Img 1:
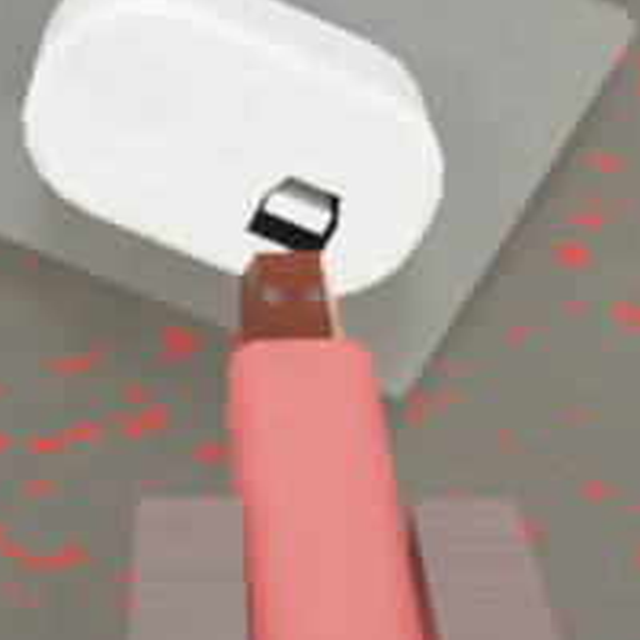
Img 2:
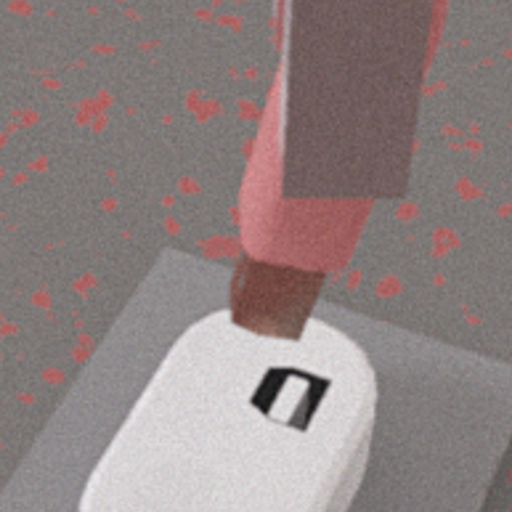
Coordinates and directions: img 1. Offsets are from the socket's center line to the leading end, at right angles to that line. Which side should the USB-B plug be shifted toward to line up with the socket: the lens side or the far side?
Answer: the far side

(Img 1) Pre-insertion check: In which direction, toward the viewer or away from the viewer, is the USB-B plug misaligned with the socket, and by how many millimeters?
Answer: Toward the viewer, 4 mm

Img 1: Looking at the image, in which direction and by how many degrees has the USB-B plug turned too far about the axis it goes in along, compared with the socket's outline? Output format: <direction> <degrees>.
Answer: counterclockwise 25

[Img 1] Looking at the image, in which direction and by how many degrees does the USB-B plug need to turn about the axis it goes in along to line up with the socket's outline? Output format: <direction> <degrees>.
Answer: clockwise 25

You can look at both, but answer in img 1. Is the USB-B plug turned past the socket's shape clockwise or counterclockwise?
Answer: counterclockwise

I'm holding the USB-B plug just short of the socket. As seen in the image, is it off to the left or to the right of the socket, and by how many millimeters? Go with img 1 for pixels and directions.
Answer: To the left, 2 mm

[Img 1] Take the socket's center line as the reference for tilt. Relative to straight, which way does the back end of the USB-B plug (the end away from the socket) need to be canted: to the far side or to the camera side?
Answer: Camera side

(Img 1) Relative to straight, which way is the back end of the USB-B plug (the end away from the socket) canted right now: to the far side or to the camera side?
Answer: Far side

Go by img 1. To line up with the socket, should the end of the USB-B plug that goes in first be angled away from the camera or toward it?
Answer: away
